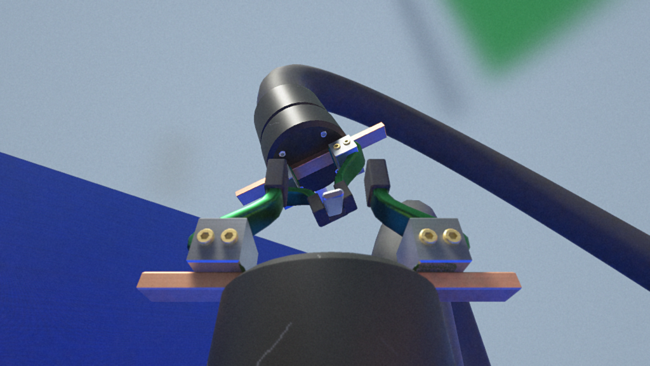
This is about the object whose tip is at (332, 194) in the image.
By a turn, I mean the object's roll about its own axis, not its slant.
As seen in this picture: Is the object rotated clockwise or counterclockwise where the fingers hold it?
clockwise
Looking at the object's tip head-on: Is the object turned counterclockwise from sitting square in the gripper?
no
